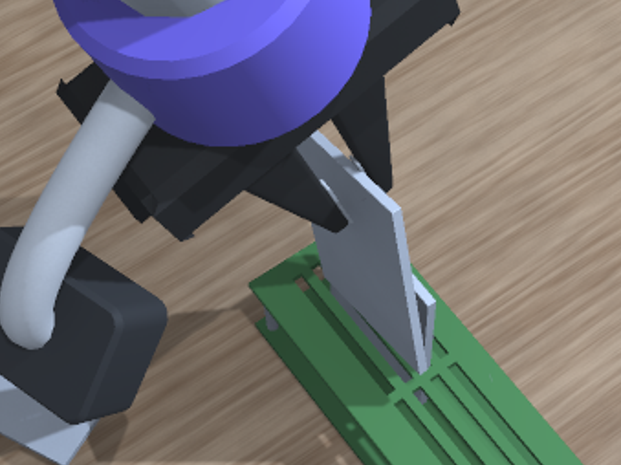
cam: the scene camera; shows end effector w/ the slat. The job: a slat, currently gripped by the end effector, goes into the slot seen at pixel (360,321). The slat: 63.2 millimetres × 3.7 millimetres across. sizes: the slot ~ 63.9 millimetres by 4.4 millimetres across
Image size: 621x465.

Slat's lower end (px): (374, 322)
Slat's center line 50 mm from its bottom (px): (356, 238)
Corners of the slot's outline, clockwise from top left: (309, 267), (318, 261), (413, 377), (404, 383)
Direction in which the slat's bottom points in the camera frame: [0.10, 0.61, 0.79]
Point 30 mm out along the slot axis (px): (360, 286)
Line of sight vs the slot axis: 26.4°
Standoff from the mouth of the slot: 13.5 mm
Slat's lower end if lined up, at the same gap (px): (360, 305)
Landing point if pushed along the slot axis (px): (374, 337)

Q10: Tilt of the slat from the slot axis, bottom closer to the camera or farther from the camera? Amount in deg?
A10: Closer, 10.8°

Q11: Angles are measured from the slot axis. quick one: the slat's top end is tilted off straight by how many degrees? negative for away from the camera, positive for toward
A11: -10.8°

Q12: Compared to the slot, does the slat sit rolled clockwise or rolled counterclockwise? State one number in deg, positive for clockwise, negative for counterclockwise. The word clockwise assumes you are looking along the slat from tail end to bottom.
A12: -0.2

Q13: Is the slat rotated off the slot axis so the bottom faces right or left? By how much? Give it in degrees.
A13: Right, 7.1°

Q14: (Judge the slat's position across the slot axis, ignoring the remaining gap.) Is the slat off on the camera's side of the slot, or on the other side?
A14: the camera's side

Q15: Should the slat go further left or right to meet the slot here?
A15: left
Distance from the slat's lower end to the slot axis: 8.9 mm
